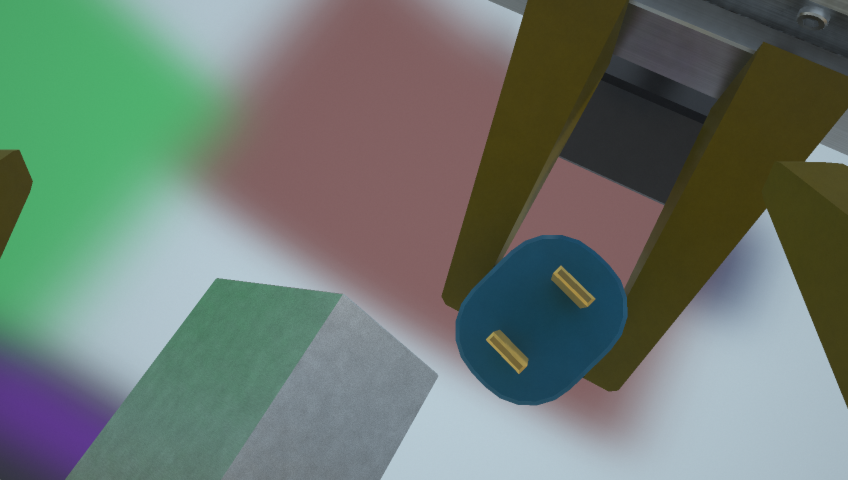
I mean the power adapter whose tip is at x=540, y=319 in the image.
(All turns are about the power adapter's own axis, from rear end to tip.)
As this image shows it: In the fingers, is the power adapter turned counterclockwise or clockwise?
Clockwise
